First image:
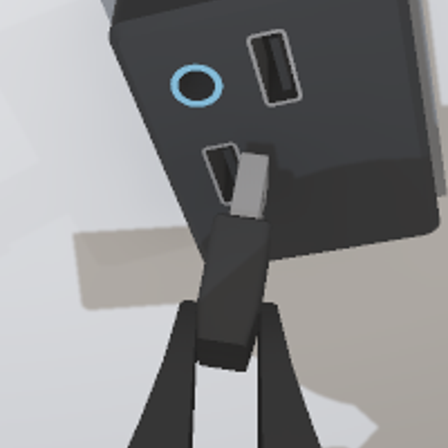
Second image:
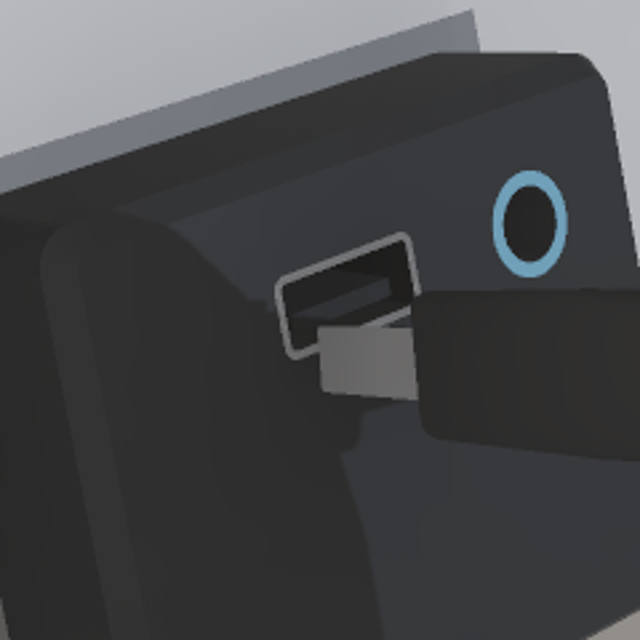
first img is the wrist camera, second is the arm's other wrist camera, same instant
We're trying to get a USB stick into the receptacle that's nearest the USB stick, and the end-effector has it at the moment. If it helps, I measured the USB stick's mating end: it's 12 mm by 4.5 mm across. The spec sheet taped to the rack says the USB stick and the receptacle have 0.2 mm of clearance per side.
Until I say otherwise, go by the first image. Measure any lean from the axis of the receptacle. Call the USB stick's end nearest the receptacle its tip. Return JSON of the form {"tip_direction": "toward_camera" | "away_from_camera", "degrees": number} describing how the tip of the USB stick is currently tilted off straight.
{"tip_direction": "toward_camera", "degrees": 17}
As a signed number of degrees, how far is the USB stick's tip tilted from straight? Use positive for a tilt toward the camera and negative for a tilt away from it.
+17°
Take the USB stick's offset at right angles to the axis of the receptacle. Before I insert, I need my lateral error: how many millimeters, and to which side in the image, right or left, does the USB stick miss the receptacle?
4 mm, right
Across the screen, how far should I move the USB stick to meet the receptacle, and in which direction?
4 mm to the left
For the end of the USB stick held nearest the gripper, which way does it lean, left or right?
left
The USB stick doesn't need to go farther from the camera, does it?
Yes, it does.
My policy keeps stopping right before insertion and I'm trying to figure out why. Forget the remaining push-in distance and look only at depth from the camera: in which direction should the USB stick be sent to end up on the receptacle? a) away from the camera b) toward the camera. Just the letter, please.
a
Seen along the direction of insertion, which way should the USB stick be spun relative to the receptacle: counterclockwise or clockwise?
It should be spun counterclockwise.
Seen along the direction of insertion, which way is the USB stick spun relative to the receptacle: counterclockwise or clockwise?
It's spun clockwise.
